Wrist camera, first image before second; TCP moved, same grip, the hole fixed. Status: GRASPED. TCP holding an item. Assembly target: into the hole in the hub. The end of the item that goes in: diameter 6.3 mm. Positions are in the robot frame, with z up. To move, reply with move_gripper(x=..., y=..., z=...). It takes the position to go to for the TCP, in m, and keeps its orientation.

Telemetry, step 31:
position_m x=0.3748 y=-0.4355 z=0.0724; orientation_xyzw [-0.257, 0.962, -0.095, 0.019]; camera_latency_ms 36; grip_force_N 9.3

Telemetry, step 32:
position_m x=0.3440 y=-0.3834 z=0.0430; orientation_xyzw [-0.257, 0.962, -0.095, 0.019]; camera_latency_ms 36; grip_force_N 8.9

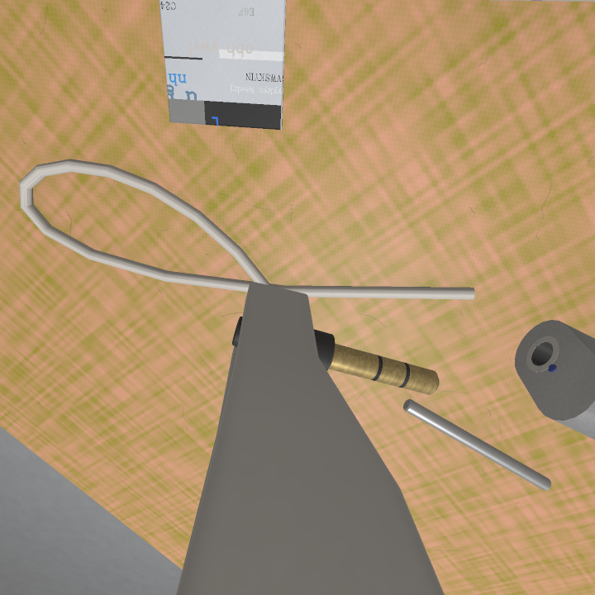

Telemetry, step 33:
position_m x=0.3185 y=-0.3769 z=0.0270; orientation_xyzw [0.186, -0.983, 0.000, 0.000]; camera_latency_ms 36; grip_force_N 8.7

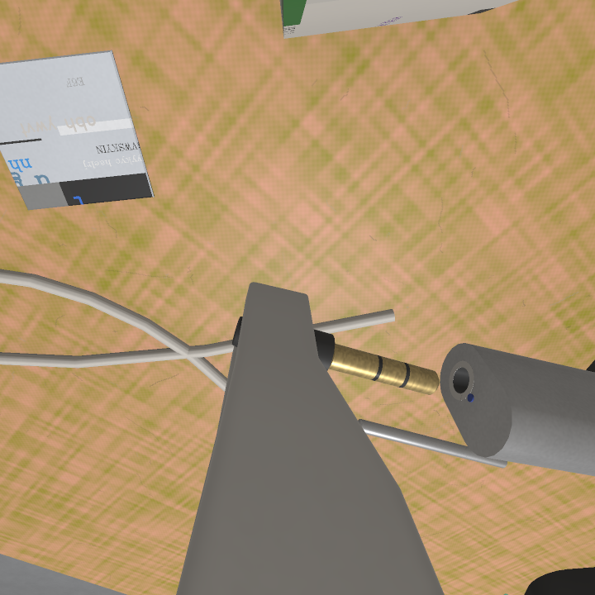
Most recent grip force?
8.7 N
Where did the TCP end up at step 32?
x=0.3440 y=-0.3834 z=0.0430
